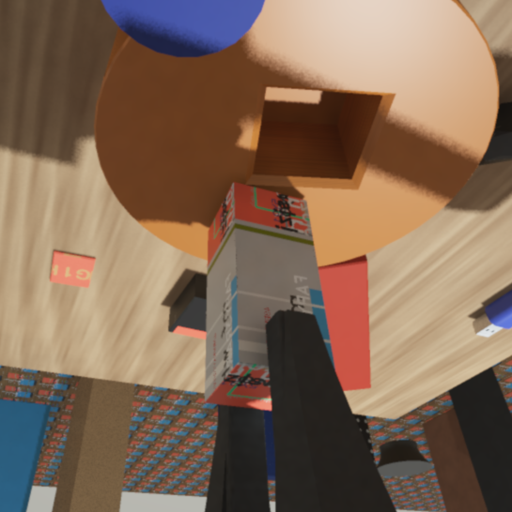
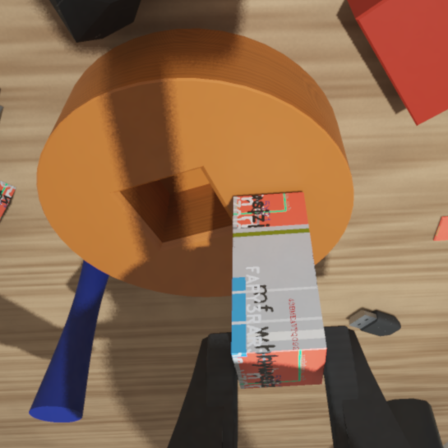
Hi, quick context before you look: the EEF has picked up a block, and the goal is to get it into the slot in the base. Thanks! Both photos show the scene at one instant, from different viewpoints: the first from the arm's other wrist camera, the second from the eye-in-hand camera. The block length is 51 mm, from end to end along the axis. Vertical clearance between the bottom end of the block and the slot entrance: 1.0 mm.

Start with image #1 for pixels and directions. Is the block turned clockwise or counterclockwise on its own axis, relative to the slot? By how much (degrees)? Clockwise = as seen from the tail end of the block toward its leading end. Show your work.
Across its leading end, its midline runs from (220, 207) to (289, 223)
Matched to the slot, that would run from (218, 214) to (292, 217)
So it's rolled about 15° clockwise
Answer: 15° clockwise

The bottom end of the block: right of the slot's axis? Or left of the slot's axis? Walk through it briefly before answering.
Leading end at (255, 215), slot at (314, 142)
Gap along the axis ≈ 1.0 mm
Pushed straight in, it lands at (255, 213)
Its miss has a component of 66.8 px left
Scale that way ≈ 3.7 px/mm
Offset = 66.8 / 3.7 = 18.1 mm
Answer: Left

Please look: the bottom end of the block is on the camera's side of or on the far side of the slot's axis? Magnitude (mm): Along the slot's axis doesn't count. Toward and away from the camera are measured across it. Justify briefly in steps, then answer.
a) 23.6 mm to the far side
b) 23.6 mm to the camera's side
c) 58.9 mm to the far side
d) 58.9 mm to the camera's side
Image #1: leading end at (255, 215), slot at (314, 142)
Image #2: leading end at (270, 217), slot at (179, 213)
Let g be the gap along the axis, d the offset away from image #1's camera, and s the offset to the right in image #1
s ≈ -18.1 mm
In image #1 it looks 16.9 mm out along the axis: 0.66 g + 0.75 d + 0.08 s = 16.9
In image #2 it looks -2.3 mm out along the axis: 0.74 g - 0.48 d - 0.46 s = -2.3
Solving: g = 1.0 mm, d = 23.6 mm
Answer: a
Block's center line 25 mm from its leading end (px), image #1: (260, 289)
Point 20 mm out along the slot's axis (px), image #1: (326, 200)
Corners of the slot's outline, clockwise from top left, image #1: (267, 92), (385, 100), (353, 184), (252, 179)
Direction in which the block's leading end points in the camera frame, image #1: [-0.03, -0.73, 0.68]
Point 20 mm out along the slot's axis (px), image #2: (172, 263)
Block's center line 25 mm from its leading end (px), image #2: (274, 281)
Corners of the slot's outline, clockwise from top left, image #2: (118, 195), (200, 172), (234, 229), (161, 247)
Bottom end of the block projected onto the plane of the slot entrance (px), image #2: (269, 215)
